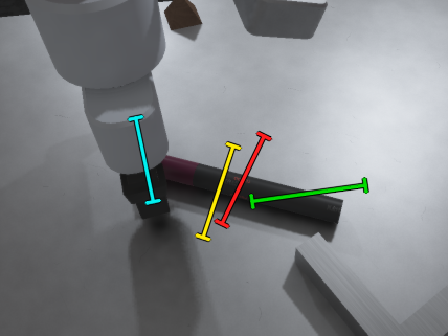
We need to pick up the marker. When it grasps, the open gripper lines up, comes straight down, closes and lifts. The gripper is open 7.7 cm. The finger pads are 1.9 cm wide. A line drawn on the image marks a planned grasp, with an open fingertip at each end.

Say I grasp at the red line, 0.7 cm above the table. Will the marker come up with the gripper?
Yes.
